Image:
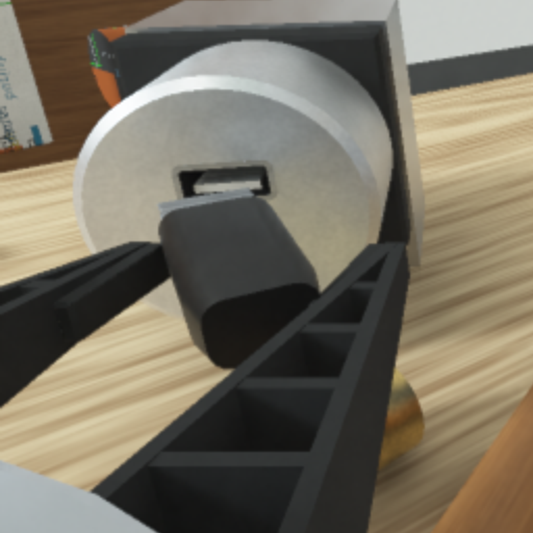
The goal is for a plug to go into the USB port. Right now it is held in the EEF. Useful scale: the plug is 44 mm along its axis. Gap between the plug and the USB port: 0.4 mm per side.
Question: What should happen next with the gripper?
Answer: Tilt the plug's rear end 20.2° to the left, pivoting on its tip. Then slide it straight in.
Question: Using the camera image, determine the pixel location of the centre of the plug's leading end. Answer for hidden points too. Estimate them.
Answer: [207, 208]
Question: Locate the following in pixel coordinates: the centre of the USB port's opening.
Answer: [225, 183]
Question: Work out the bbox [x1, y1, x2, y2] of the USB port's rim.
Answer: [177, 164, 272, 201]
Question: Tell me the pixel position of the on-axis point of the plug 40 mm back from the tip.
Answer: [259, 312]
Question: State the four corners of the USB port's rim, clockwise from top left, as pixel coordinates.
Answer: [177, 171], [265, 164], [272, 194], [184, 201]
